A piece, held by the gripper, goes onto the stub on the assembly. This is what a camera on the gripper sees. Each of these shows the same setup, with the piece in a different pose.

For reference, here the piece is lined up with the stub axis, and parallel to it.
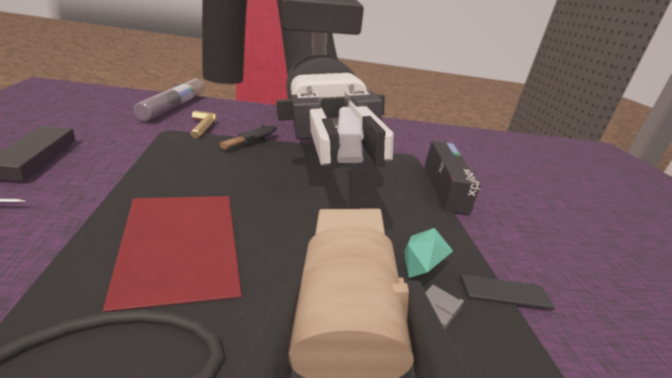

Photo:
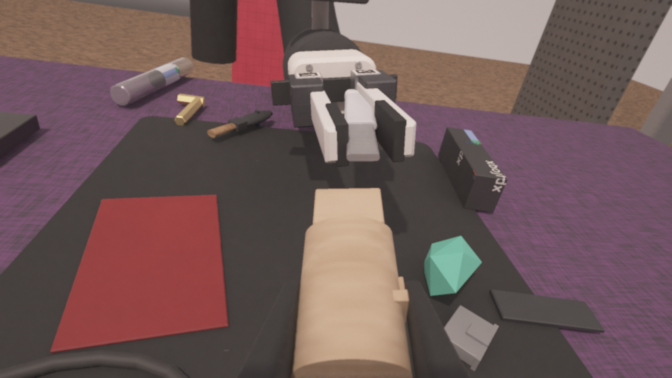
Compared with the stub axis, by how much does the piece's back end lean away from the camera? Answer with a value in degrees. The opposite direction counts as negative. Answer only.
12

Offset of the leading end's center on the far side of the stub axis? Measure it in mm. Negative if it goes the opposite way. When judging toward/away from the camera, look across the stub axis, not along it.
4

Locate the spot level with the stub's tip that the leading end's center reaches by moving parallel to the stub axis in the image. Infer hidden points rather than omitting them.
(348,167)
